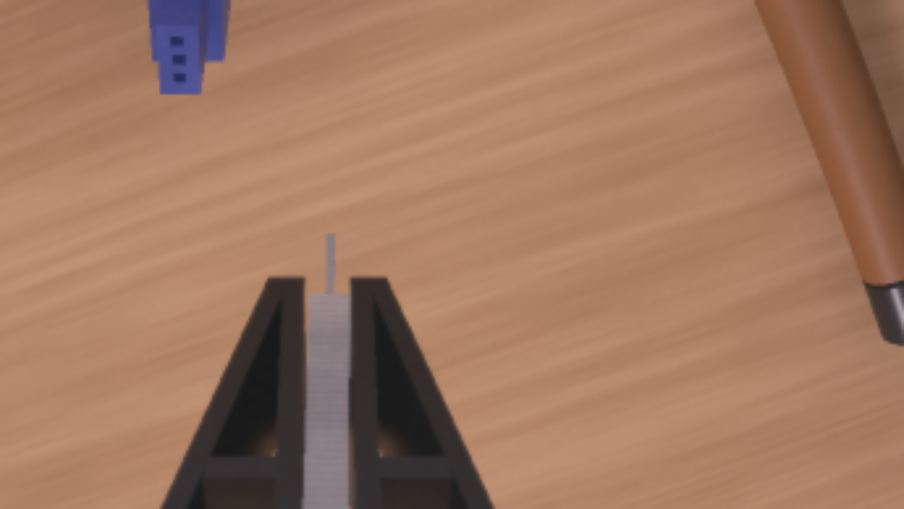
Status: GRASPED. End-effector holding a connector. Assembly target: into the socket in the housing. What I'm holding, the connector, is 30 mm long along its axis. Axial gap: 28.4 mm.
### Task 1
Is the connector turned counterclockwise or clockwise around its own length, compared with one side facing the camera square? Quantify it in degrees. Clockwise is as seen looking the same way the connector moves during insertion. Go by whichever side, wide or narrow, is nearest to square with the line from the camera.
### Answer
0.6 degrees counterclockwise
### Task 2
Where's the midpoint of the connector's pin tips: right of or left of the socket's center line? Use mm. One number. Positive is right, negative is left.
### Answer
17
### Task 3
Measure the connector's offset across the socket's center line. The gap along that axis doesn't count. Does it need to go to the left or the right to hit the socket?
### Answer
left
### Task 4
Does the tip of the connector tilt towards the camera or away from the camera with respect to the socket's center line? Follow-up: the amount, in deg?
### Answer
5.1 degrees towards
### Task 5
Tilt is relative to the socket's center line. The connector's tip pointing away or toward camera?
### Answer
toward
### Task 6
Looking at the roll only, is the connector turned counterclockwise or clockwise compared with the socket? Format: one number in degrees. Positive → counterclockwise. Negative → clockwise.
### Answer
2.4
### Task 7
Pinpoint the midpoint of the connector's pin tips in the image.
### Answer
(330, 252)
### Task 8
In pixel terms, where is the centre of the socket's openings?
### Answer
(178, 60)
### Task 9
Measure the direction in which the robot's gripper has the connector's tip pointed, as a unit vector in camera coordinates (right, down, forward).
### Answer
[0.02, -0.85, 0.53]
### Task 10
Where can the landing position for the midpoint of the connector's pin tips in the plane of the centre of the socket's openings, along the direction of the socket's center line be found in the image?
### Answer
(332, 66)
